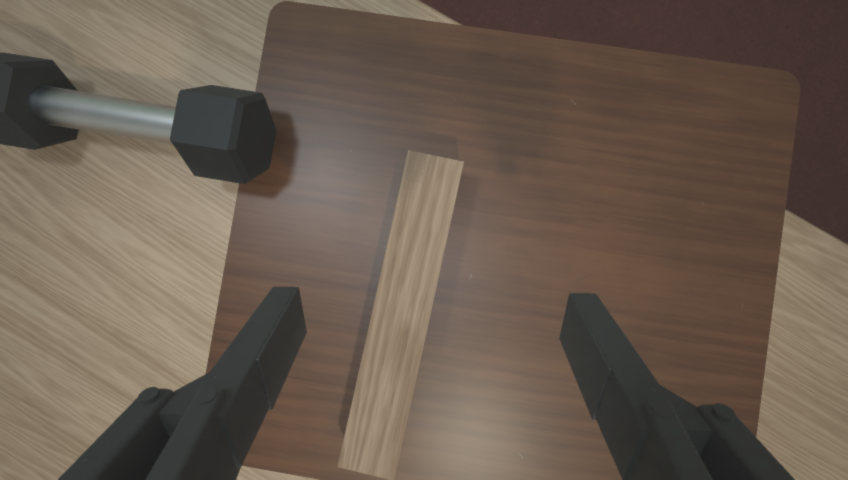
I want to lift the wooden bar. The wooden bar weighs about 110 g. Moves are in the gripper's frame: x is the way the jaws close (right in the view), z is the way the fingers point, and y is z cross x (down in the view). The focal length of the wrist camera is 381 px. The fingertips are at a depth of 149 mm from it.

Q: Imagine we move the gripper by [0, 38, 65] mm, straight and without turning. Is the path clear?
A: Yes.

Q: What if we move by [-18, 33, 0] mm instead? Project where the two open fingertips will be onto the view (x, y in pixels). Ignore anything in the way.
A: [273, 369] and [507, 375]

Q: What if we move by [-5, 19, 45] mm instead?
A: [326, 284] and [522, 289]
